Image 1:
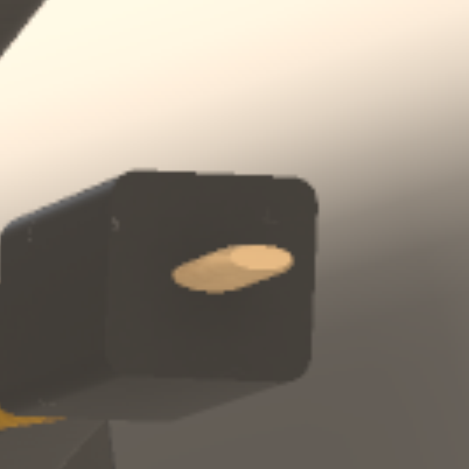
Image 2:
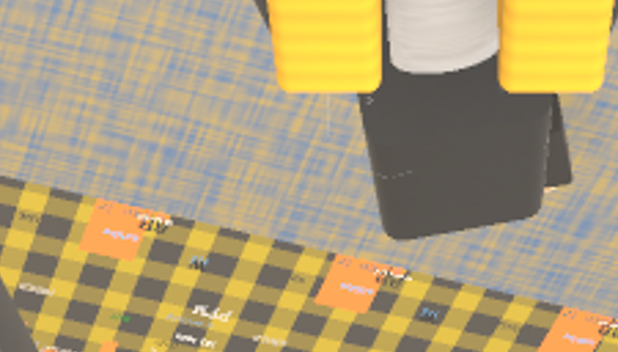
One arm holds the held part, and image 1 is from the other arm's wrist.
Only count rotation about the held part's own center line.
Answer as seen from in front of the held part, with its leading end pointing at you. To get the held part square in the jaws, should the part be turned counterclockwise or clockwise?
counterclockwise
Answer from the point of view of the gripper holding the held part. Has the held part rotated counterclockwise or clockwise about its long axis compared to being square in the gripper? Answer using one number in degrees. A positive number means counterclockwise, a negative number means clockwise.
10
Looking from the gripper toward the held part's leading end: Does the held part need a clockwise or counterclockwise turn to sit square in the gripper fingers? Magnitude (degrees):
10 degrees clockwise
